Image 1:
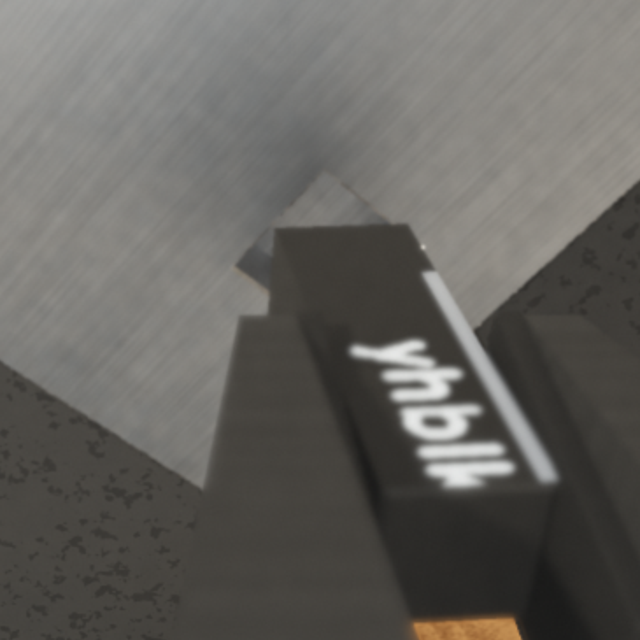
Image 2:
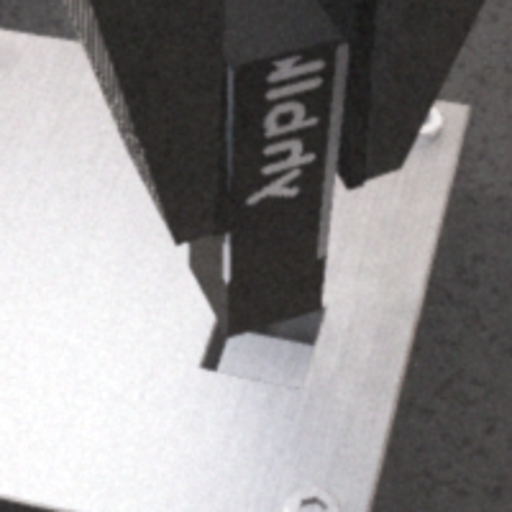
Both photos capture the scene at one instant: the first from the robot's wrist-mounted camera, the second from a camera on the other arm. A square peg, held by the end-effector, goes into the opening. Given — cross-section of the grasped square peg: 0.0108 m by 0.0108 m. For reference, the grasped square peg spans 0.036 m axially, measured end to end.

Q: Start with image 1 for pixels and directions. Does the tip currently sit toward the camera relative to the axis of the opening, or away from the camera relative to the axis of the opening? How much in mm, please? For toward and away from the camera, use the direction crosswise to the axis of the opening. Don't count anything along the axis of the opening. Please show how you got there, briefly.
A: Image 1: tip at [333, 283], opening at [326, 257]
Image 2: tip at [254, 290], opening at [264, 335]
Let g be the gap along the axis, d the offset away from image 1's camera, and s the offset to the right in image 1
s ≈ 0.0 mm
In image 1 it looks 2.2 mm out along the axis: 0.5 g + 0.86 d = 2.2
In image 2 it looks 4.9 mm out along the axis: 0.59 g - 0.6 d + 0.54 s = 4.9
Solving: g = 6.9 mm, d = -1.4 mm
So: Toward, 1.4 mm

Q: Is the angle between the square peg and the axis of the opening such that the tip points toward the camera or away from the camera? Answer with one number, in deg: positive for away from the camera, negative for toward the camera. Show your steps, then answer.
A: Tip at [333, 283]
30 mm back along its center line: [432, 499]
If it were straight, that would be at [398, 512]
The difference has a component of 3.1 px toward the camera
At about 11.63 px/mm, that's 3.1 / 11.63 = 0.3 mm
Its rear end leans asin(0.3 / 30) = 1° that way, so its tip points away from the camera
So: 1

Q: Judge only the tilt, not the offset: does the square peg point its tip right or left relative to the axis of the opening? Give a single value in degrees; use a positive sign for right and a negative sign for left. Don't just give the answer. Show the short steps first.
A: Tip at [333, 283]
30 mm back along its center line: [432, 499]
If it were straight, that would be at [398, 512]
The difference has a component of 36.1 px right
At about 15.62 px/mm, that's 36.1 / 15.62 = 2.3 mm
Its rear end leans asin(2.3 / 30) = 4° that way, so its tip points left
So: -4
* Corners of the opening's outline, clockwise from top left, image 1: [324, 173], [419, 247], [328, 335], [234, 267]
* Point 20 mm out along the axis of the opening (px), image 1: [363, 385]
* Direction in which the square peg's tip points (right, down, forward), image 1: [-0.08, -0.57, 0.82]
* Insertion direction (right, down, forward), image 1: [-0.01, -0.60, 0.80]
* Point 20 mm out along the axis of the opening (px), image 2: [261, 217]
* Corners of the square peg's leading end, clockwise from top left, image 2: [193, 271], [278, 246], [316, 310], [229, 337]
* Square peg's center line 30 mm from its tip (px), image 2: [264, 72]
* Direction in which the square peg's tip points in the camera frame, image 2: [0.00, 0.60, 0.80]
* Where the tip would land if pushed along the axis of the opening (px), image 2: [255, 328]
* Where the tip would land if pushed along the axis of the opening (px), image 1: [322, 244]
